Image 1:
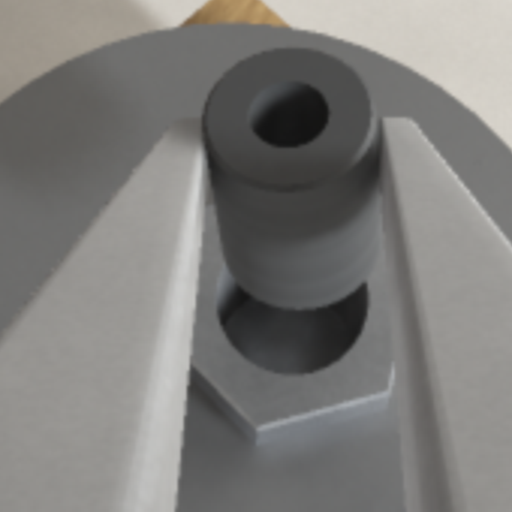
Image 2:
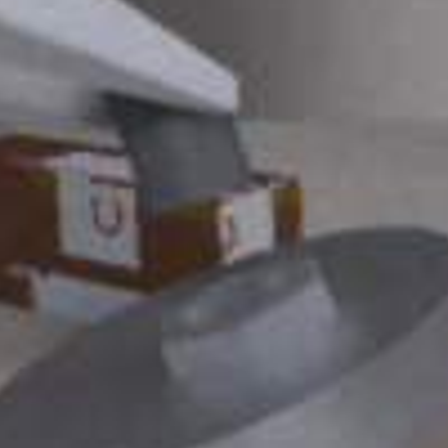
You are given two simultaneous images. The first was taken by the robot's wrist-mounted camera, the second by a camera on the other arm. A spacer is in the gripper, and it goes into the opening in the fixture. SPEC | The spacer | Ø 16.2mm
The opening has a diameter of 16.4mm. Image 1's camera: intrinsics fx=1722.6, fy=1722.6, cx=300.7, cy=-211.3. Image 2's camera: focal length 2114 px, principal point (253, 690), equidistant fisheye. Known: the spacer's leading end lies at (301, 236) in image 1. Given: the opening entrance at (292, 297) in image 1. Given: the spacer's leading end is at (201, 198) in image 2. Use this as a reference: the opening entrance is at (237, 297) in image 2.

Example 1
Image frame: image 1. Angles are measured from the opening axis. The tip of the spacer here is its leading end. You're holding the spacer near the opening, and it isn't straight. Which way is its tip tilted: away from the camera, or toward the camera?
toward

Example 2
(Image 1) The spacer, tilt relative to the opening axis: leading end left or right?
Right

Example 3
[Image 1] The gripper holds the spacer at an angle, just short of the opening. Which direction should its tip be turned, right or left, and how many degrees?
Left, 6.7 degrees
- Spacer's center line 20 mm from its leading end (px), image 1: (289, 118)
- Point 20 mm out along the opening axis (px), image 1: (300, 227)
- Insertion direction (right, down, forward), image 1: [-0.04, 0.58, 0.81]
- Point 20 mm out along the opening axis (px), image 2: (183, 173)
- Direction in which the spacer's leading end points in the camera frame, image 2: [0.32, 0.91, 0.25]
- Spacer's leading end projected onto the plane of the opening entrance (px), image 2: (242, 295)
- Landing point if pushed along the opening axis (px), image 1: (295, 290)
